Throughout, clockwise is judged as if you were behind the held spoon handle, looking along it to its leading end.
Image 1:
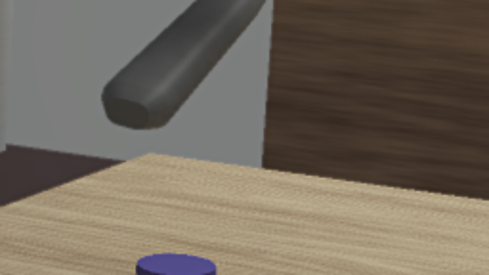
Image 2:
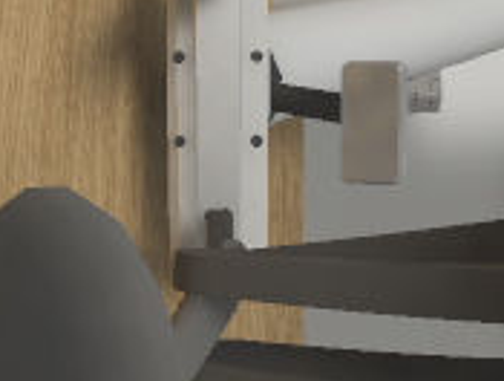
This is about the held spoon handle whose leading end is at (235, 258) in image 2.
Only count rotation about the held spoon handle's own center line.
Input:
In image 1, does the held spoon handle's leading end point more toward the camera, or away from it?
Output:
Toward
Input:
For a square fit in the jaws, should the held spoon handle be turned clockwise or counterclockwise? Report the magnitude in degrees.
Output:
Clockwise, 13 degrees
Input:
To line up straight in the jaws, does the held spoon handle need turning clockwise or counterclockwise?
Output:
Clockwise
